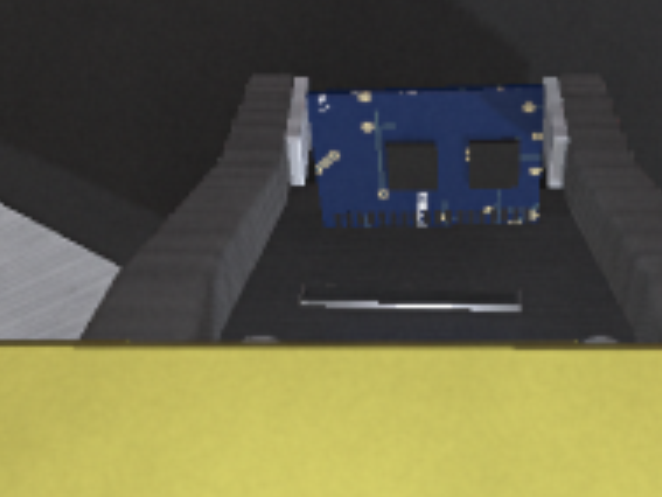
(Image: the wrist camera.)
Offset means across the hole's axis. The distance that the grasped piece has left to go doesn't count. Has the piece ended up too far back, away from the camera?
Yes

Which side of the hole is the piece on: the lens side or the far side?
the far side

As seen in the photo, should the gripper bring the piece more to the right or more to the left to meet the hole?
It should bring it more to the left.

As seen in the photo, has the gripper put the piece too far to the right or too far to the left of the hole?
It has put it too far to the right.

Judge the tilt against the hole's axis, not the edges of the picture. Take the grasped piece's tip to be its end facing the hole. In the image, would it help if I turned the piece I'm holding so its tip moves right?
No

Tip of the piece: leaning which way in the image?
Right

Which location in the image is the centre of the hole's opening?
(410, 295)

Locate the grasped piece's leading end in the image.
(430, 222)

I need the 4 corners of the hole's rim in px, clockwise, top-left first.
(307, 287), (514, 292), (515, 303), (306, 298)

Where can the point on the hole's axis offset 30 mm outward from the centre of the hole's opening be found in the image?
(410, 181)

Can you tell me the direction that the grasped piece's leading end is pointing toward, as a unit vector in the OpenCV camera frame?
[0.04, 0.76, 0.65]

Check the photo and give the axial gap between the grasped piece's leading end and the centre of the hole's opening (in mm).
17 mm

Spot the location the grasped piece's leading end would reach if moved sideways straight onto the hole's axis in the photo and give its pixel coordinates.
(410, 235)

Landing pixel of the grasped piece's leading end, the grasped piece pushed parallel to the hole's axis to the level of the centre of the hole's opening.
(429, 282)

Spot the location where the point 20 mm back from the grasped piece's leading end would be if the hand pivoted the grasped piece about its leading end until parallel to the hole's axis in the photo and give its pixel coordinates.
(431, 140)
